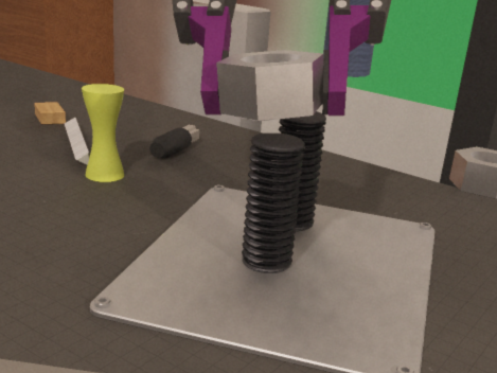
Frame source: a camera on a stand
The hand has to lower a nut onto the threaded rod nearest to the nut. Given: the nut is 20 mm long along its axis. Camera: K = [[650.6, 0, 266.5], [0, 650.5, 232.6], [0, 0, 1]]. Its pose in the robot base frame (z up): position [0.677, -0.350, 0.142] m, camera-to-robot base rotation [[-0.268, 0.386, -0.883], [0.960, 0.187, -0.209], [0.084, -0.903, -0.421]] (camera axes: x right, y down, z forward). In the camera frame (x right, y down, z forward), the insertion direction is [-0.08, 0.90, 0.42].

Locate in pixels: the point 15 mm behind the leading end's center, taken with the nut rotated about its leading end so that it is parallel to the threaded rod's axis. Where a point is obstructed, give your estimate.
x=276, y=71
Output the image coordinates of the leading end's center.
x=273, y=108
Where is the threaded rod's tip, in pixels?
x=278, y=140
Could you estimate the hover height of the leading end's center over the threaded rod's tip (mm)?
14
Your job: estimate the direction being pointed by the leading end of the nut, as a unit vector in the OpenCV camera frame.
[0.04, 0.92, 0.40]
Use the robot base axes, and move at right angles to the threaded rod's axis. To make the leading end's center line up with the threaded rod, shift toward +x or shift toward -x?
-x
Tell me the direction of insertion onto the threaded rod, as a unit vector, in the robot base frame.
[0.00, 0.00, -1.00]
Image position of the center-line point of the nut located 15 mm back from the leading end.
x=271, y=71
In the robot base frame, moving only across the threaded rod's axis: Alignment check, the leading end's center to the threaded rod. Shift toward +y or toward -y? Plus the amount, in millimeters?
3 mm +y
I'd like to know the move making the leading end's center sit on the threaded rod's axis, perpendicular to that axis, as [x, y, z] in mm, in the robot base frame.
[-2.6, 2.8, 0.0]
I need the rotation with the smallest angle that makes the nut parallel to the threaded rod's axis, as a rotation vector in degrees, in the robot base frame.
[-8, 0, 0]
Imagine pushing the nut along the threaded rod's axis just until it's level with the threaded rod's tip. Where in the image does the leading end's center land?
x=270, y=140
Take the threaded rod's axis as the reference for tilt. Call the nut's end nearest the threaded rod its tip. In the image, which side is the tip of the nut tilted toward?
Right
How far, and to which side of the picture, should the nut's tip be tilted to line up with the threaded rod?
7° to the left
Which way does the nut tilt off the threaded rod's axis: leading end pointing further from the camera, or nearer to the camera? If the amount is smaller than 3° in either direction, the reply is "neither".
neither
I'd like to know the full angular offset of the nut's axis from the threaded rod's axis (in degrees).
8
